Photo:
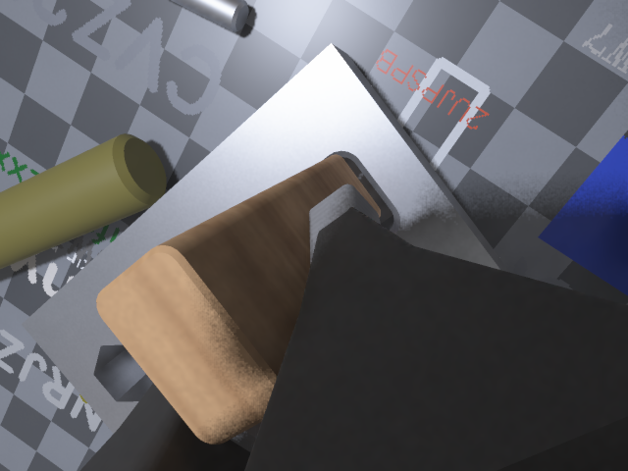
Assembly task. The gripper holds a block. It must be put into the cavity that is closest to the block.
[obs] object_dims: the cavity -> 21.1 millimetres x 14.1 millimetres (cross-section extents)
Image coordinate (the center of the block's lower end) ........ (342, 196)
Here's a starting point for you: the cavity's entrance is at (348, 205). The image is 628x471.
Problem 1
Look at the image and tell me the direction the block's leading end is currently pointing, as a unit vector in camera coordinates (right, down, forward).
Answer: [0.24, -0.27, 0.93]
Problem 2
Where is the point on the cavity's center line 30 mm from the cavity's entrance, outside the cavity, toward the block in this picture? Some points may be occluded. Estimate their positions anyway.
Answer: (321, 237)
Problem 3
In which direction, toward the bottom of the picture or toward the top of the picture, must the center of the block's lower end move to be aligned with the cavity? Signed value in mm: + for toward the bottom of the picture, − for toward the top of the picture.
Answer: 2
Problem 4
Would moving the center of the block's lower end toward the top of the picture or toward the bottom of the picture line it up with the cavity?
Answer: down
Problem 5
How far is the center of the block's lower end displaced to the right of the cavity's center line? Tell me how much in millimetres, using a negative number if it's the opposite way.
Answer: -1
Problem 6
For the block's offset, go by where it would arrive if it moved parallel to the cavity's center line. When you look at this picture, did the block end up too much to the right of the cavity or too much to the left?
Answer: left
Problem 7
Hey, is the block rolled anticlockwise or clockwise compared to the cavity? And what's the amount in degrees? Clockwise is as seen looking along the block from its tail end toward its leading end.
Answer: 1.2° clockwise
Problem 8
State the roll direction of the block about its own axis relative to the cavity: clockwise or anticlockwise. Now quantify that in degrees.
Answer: 1.2° clockwise
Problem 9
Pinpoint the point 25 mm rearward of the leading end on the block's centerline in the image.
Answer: (317, 221)
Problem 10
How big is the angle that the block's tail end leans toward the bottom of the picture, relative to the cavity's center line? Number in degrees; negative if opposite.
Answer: 0.9
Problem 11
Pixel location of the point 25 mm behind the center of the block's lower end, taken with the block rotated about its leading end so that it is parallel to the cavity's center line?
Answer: (319, 219)
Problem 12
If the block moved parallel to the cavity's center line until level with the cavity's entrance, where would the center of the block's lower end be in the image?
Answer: (343, 195)
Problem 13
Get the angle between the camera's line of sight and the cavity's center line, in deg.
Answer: 14.1
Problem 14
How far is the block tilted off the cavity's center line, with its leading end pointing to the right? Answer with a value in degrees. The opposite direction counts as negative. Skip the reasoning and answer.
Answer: 0.8
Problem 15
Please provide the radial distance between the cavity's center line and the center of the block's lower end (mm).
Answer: 3
